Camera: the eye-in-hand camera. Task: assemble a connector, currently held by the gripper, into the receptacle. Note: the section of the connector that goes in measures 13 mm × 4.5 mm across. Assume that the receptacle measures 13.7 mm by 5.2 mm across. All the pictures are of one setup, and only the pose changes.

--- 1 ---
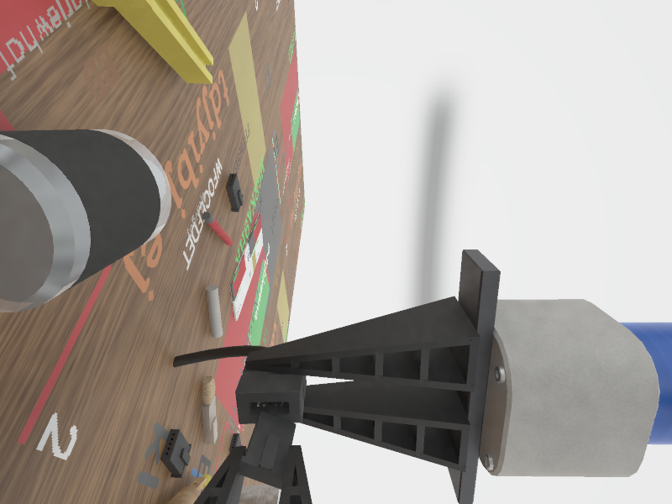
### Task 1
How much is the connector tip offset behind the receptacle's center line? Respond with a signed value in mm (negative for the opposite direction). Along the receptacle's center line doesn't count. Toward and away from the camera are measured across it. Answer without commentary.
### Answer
4.4
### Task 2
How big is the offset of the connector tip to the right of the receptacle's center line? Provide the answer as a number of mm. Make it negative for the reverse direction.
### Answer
3.5
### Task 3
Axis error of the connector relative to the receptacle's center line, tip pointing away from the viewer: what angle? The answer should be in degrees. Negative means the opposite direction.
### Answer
-1
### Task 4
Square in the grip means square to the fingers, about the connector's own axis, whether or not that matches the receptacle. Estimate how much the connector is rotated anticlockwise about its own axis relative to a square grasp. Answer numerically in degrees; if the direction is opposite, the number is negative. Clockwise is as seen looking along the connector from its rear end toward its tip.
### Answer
-24
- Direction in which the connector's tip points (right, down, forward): [0.06, -0.31, 0.95]

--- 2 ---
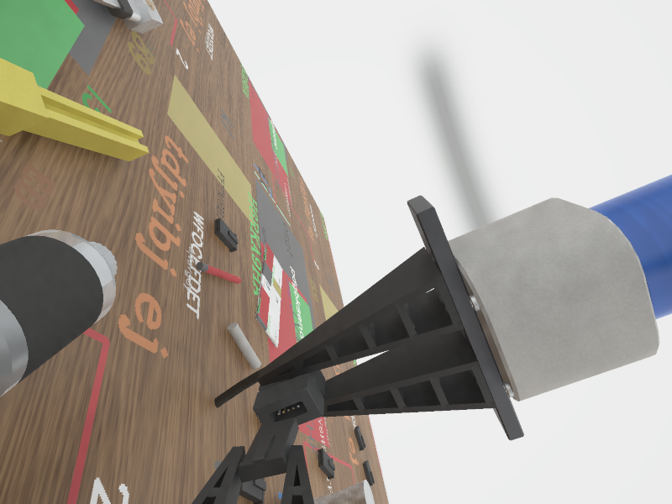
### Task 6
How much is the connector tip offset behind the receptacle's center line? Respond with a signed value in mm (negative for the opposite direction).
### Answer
1.0
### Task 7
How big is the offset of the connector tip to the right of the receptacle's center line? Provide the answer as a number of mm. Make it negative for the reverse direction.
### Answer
-1.9
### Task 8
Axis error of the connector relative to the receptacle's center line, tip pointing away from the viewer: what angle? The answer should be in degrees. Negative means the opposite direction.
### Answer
8
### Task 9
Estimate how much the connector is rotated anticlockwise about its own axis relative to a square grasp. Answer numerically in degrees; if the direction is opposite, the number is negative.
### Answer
16
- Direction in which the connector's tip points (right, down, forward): [0.10, -0.14, 0.99]

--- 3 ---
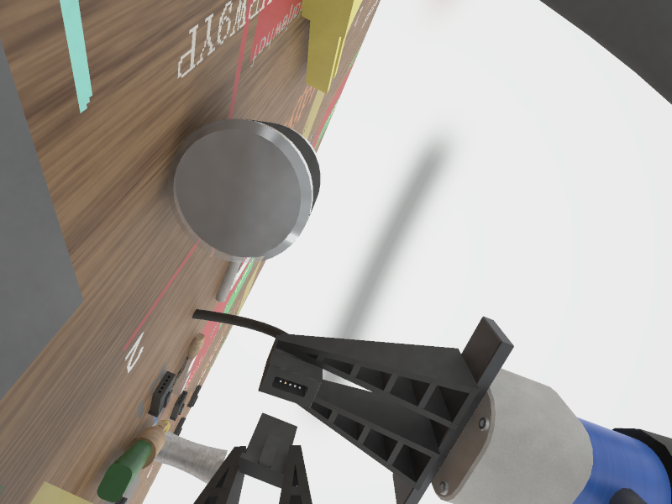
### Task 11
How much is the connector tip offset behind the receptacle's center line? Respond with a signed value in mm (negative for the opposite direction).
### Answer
1.0
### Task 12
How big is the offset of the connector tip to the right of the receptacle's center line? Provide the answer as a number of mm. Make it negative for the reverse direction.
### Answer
-1.8
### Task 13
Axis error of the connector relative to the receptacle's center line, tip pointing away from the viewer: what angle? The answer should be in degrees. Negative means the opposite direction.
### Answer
3
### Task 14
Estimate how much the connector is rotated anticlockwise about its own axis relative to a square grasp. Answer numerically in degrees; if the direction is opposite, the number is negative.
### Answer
-22
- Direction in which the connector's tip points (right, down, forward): [0.09, -0.23, 0.97]
